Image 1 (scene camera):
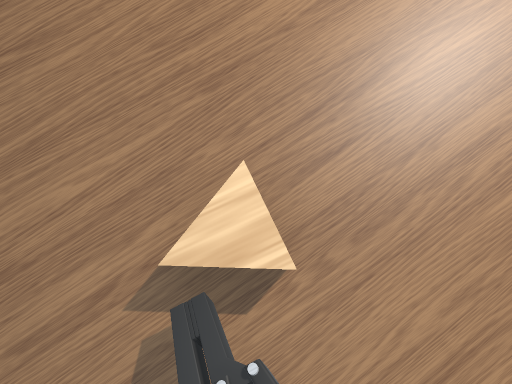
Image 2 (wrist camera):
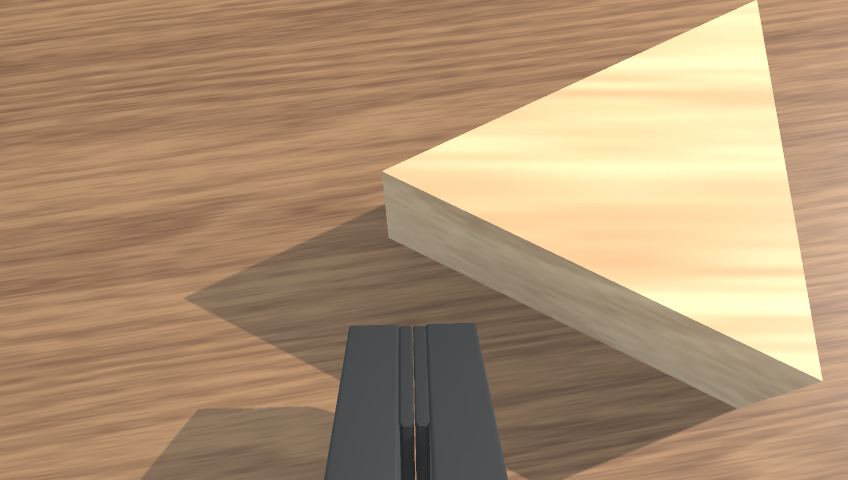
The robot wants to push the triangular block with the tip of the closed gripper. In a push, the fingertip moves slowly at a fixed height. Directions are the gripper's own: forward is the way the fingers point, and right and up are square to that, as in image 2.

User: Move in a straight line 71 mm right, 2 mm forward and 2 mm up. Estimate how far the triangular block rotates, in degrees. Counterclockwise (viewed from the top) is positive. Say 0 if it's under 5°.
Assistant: 22

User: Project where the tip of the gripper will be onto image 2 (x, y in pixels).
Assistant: [830, 330]

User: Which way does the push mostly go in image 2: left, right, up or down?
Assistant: right

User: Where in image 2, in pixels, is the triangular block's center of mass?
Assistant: [626, 209]
